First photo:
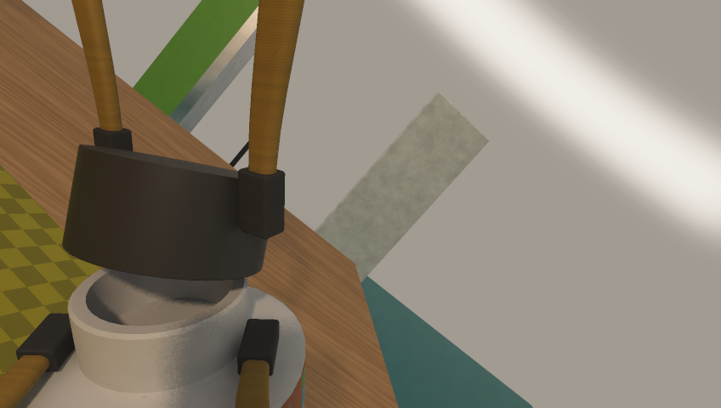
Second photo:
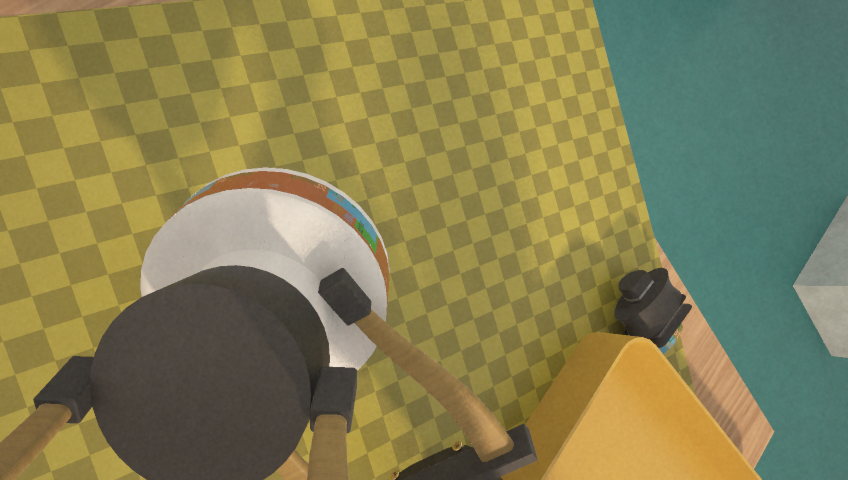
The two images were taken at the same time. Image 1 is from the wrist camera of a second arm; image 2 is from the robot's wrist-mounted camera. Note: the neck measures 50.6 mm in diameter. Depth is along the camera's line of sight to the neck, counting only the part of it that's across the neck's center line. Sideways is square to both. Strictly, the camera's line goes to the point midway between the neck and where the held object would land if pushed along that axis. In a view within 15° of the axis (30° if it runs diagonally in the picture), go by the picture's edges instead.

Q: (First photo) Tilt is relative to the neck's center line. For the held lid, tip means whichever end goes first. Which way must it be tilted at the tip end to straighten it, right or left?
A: right
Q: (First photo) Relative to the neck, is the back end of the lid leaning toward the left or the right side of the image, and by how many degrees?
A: Toward the right side, 15 degrees
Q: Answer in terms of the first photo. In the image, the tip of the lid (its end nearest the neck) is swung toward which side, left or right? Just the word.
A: left
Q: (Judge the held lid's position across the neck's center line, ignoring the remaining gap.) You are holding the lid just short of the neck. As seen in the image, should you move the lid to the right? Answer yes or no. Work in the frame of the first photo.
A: No
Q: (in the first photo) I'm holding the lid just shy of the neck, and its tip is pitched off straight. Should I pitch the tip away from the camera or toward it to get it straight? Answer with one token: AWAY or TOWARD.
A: AWAY
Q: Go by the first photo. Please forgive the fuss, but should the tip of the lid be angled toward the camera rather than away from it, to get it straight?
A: No
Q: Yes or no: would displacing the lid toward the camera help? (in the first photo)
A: Yes
